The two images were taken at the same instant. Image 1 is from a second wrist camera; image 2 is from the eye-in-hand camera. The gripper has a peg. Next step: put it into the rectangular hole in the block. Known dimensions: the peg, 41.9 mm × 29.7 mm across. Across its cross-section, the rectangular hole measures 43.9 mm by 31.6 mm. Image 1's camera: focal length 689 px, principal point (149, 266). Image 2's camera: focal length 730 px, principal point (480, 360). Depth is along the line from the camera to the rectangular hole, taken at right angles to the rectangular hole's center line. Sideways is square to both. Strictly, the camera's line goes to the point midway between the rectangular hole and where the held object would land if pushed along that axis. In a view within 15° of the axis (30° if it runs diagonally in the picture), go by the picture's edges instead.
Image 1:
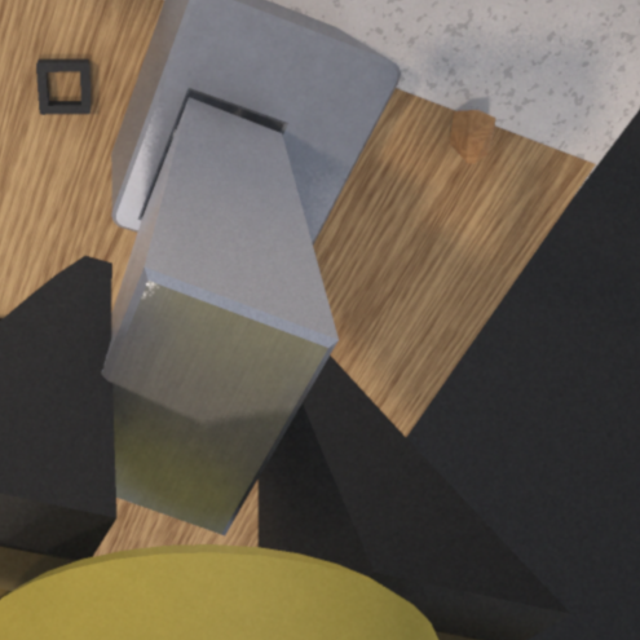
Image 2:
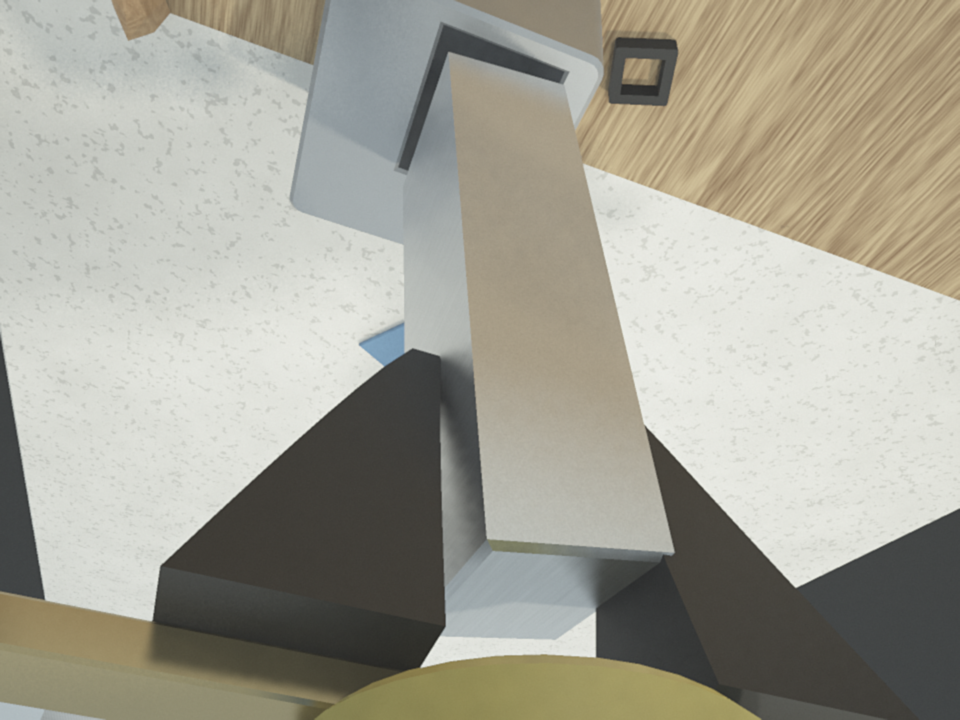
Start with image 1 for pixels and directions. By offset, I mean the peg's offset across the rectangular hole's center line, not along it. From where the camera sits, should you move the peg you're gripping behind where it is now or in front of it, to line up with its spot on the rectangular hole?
Behind
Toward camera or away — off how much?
0.8 mm toward the camera.
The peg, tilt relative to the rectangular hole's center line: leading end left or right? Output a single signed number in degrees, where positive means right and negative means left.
7
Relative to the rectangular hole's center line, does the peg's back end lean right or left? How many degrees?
7 degrees left
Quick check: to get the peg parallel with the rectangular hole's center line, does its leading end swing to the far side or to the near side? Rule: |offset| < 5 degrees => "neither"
Near side
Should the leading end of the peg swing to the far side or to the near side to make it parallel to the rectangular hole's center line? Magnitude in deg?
7 degrees to the near side
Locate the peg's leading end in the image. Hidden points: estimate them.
(209, 177)
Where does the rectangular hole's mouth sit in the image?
(210, 172)
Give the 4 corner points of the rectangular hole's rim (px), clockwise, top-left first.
(190, 91), (284, 124), (229, 244), (141, 217)
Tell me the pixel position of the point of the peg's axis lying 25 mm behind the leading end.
(206, 204)
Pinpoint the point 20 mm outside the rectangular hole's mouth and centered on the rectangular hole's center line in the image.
(219, 197)
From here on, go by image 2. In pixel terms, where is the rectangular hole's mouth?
(475, 124)
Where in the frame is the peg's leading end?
(478, 136)
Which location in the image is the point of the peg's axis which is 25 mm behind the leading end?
(485, 201)
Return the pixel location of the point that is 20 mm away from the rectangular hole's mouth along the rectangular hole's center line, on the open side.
(468, 170)
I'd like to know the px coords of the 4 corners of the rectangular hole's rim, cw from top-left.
(443, 26), (564, 73), (501, 205), (397, 169)
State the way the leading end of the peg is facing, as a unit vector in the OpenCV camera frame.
[-0.07, -0.81, 0.59]
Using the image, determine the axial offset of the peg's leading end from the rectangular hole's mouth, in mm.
4.9
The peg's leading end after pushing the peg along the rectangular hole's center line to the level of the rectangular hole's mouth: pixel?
(480, 126)
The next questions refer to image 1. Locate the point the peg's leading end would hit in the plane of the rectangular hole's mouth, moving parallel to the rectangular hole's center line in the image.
(207, 171)
